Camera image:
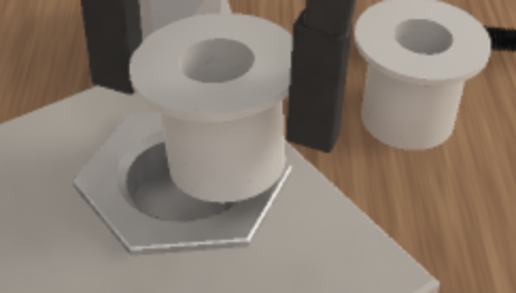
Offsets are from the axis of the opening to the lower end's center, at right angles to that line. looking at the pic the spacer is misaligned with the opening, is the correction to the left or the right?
to the left
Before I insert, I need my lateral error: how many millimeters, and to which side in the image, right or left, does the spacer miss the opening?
10.1 mm, right
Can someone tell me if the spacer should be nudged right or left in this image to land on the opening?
It should be nudged left.
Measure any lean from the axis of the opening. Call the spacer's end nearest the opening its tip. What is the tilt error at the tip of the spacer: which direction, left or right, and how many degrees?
Right, 4.8°
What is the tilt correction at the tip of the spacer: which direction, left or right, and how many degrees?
Left, 4.8°
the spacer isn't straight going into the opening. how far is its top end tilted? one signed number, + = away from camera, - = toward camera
+2.5°
